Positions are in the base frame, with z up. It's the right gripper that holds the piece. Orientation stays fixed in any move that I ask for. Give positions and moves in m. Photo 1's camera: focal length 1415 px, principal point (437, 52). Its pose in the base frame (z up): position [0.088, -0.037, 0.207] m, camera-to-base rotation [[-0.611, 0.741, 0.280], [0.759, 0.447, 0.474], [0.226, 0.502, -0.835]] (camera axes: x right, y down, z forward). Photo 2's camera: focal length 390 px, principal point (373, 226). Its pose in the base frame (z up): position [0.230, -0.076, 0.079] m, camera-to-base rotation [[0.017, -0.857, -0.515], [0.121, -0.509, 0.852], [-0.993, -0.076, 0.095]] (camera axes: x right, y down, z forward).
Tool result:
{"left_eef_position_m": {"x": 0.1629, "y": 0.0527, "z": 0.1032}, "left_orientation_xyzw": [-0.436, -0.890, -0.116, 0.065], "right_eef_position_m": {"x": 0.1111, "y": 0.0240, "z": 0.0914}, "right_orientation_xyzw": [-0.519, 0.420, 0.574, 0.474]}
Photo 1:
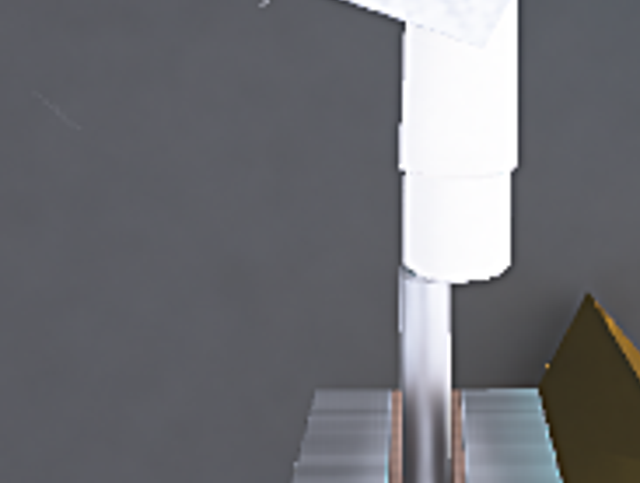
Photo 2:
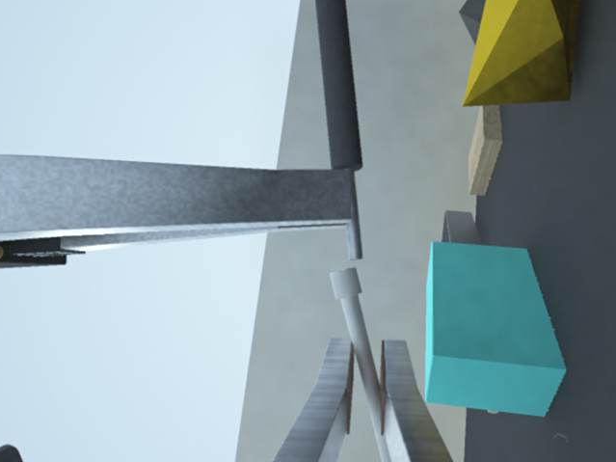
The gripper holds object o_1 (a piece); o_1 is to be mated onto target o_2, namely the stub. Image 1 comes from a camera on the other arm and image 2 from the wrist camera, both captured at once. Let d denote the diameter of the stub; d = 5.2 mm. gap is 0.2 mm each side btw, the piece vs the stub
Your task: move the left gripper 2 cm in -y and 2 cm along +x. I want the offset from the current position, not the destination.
{"x": 0.0200, "y": -0.0200, "z": 0.0000}
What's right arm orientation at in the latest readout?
[-0.519, 0.420, 0.574, 0.474]
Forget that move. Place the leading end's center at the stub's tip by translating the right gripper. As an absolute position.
{"x": 0.1155, "y": 0.0249, "z": 0.0863}
